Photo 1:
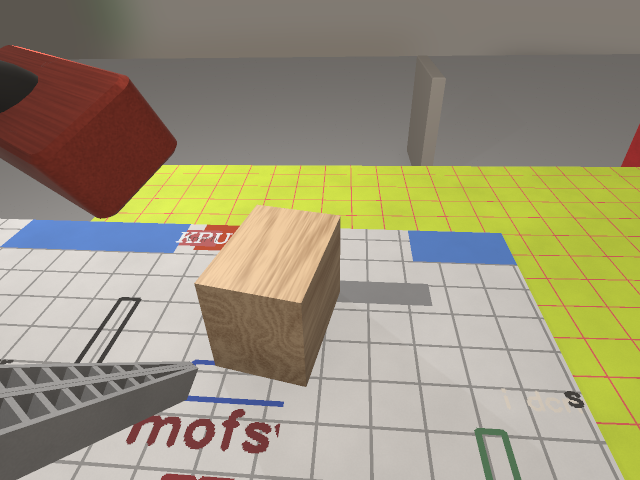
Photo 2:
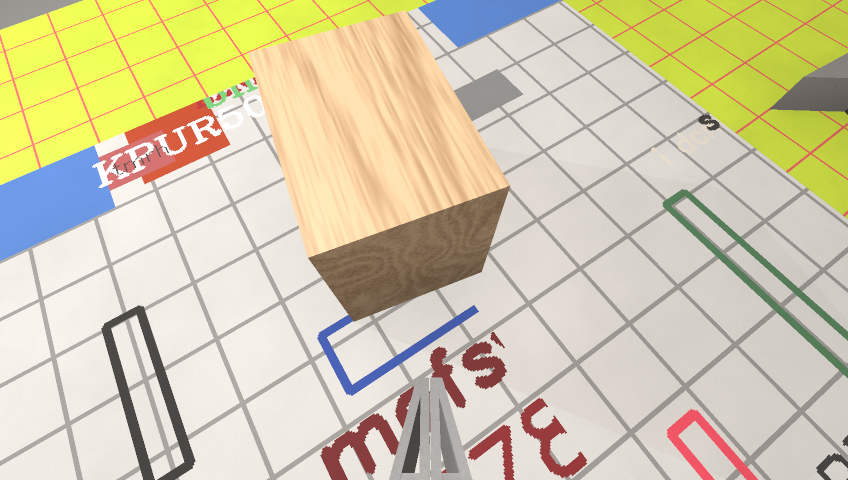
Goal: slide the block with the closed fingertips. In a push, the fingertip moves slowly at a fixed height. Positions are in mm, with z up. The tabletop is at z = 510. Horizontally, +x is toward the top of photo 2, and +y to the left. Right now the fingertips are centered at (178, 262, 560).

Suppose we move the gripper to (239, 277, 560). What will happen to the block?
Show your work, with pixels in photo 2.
The push goes from (429, 399) to (385, 213).
In photo 2, it goes mostly up.
The center of mass is at (378, 174). Projected to the push's height, it's at (373, 151).
The push's line passes through the center of mass.
Pushing up, through the center of mass, slides it with almost no turn.
Answer: It slides along with almost no turn.

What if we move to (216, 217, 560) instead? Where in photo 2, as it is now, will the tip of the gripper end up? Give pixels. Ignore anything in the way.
(568, 272)

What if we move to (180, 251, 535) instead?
(463, 399)

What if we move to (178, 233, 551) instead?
(525, 401)

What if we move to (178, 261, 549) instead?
(435, 402)

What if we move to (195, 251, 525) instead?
(460, 359)

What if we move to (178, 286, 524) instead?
(364, 406)
